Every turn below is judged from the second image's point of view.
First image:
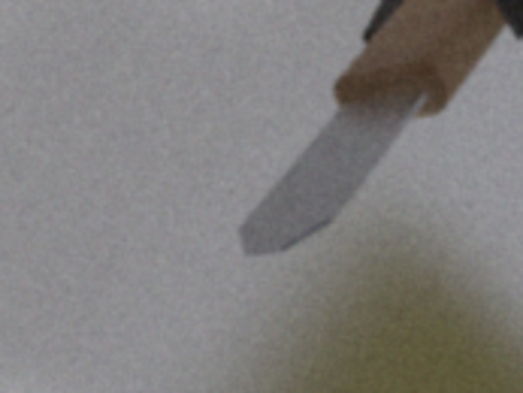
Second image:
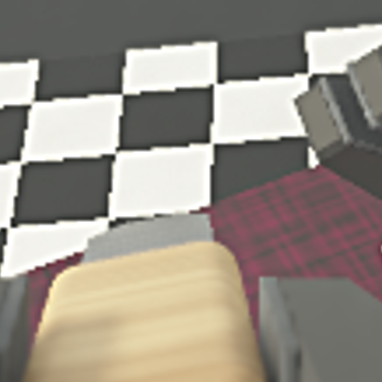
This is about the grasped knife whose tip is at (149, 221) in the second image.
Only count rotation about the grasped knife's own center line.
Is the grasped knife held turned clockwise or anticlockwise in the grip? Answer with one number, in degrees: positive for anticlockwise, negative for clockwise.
11.7

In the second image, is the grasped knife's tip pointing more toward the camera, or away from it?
away
